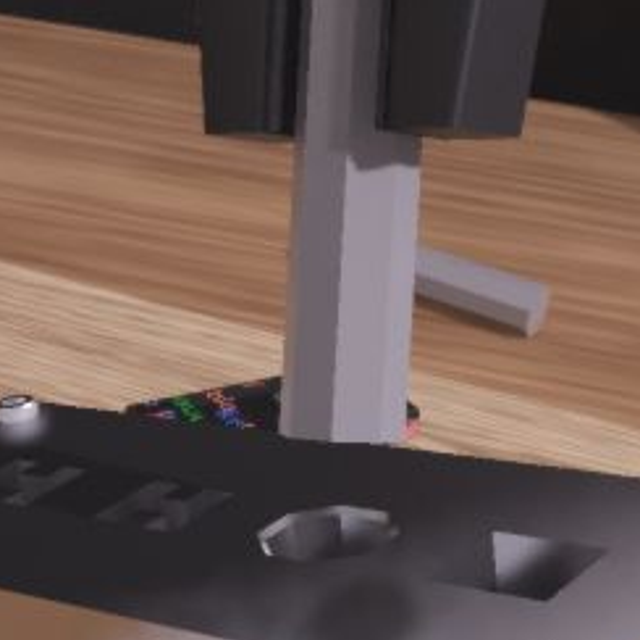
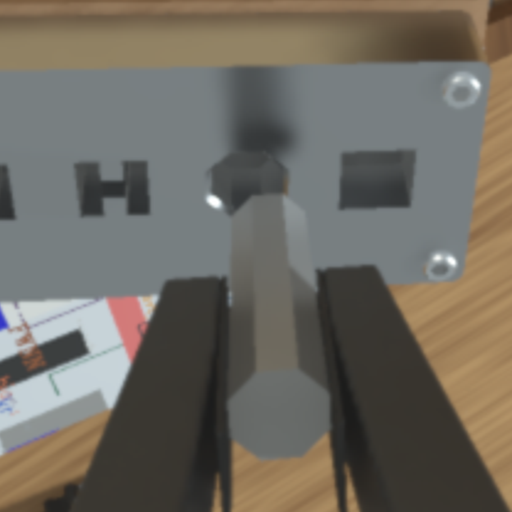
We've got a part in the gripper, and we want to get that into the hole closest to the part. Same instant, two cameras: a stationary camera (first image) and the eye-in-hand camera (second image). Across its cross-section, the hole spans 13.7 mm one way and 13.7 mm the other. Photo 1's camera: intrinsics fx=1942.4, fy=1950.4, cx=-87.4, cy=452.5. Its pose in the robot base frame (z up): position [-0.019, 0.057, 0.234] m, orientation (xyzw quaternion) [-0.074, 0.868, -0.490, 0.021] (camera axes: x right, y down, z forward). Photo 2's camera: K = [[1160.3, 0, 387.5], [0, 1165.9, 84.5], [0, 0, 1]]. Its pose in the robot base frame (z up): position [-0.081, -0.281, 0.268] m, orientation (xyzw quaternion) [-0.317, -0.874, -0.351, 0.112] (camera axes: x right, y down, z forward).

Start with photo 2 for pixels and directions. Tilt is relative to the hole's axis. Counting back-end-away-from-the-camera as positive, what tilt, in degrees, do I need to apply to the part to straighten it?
19 degrees

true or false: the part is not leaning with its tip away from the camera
false
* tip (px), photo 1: (341, 437)
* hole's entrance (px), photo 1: (326, 533)
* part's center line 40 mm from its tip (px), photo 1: (361, 77)
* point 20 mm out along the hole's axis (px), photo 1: (307, 370)
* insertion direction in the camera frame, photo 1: [0.18, 0.93, 0.32]
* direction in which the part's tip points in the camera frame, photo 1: [-0.04, 1.00, 0.09]
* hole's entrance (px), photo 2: (247, 184)
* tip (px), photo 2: (269, 228)
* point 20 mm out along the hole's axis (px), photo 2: (250, 260)
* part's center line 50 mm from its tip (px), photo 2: (277, 377)
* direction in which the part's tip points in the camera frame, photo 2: [-0.12, -0.29, 0.95]
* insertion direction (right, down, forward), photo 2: [-0.13, -0.57, 0.81]
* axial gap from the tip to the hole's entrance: 12.3 mm
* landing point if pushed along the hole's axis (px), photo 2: (266, 184)
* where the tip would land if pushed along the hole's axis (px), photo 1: (352, 537)
